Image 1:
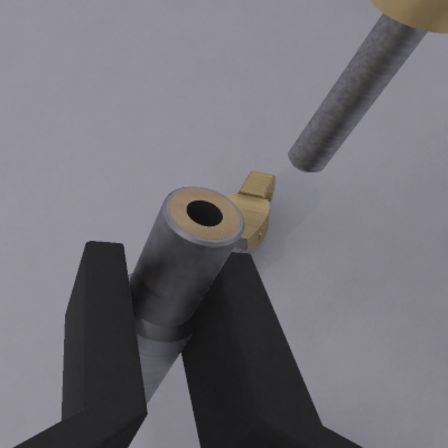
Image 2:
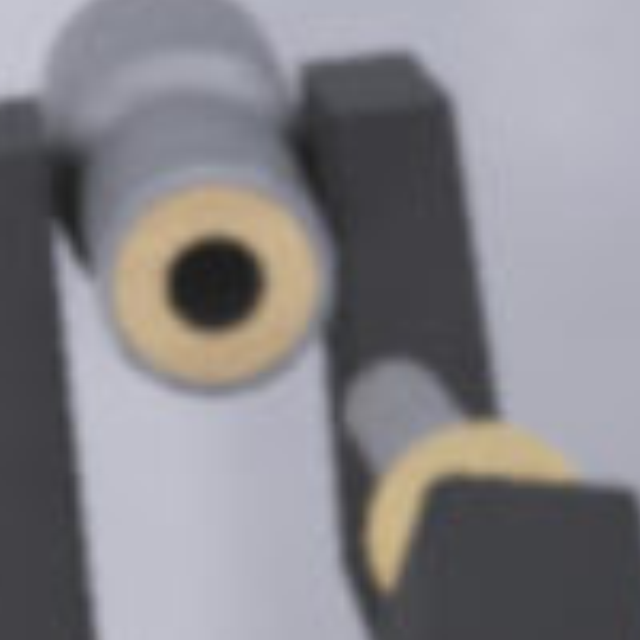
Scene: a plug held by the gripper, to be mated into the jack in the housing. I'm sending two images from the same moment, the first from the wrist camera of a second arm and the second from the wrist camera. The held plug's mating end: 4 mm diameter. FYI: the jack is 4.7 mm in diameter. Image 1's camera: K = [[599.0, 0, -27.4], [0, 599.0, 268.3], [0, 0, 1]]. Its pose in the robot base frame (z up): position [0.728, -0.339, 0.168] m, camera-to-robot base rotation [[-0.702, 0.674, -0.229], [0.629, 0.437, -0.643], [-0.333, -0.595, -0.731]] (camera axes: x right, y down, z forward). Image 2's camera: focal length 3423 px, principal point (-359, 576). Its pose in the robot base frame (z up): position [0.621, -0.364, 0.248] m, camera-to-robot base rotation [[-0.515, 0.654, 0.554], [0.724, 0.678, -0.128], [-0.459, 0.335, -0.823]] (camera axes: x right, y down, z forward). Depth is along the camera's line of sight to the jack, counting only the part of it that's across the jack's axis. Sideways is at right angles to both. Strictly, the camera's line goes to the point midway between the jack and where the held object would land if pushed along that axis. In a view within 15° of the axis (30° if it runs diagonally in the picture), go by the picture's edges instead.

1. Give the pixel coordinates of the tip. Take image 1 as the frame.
(303, 163)
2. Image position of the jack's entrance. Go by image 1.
(204, 213)
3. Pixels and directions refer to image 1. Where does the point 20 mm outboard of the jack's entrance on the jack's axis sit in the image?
(273, 80)
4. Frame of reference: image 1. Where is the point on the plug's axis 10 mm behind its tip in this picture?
(358, 86)
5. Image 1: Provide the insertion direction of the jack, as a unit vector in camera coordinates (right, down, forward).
[-0.05, 0.61, 0.79]
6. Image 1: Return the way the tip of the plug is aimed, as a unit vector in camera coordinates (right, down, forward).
[-0.11, 0.62, 0.78]
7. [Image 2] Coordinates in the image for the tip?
(391, 404)
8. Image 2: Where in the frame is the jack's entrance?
(214, 284)
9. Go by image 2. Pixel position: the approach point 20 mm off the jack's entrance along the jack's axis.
(250, 405)
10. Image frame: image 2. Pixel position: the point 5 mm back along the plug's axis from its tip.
(413, 436)
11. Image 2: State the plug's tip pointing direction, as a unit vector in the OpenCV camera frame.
[0.03, -0.30, 0.95]
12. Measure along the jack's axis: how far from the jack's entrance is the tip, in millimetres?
11.9 mm
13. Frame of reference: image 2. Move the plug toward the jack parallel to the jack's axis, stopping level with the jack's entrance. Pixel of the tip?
(360, 332)
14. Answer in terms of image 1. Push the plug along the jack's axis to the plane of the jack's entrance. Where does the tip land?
(257, 234)
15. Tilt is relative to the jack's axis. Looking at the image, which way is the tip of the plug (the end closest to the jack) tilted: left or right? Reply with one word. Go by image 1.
left
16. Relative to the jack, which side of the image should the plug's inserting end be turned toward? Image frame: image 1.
Right
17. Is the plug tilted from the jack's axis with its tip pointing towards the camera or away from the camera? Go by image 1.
Towards
